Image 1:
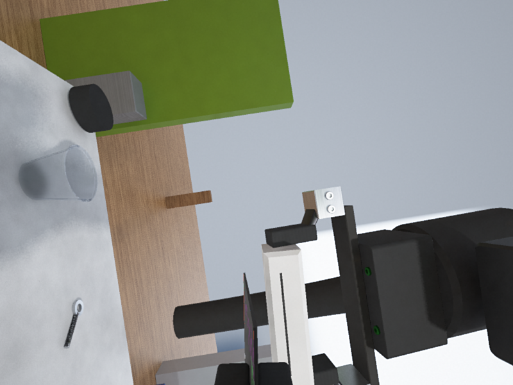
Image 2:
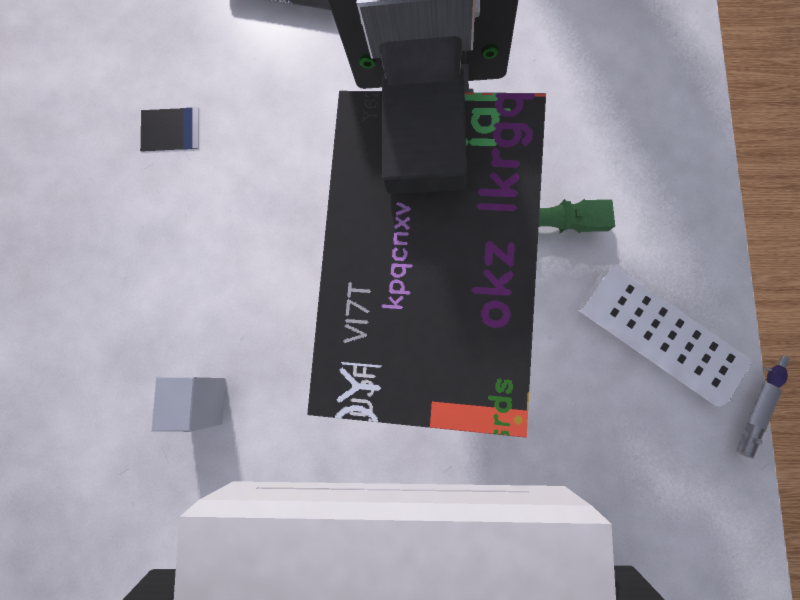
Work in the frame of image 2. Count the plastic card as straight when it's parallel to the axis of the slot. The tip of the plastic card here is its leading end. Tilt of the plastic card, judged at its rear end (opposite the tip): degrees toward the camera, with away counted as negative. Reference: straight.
3.4°
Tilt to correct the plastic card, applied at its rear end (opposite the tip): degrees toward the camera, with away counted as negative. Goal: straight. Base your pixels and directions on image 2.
-3.4°
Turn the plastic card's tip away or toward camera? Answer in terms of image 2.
toward
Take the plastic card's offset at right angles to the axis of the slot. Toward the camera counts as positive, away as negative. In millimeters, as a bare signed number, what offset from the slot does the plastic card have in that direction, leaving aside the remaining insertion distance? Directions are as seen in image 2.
-21
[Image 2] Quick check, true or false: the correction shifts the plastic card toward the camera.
True
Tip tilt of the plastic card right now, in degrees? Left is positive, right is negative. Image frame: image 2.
+4.5°
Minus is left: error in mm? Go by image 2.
5 mm
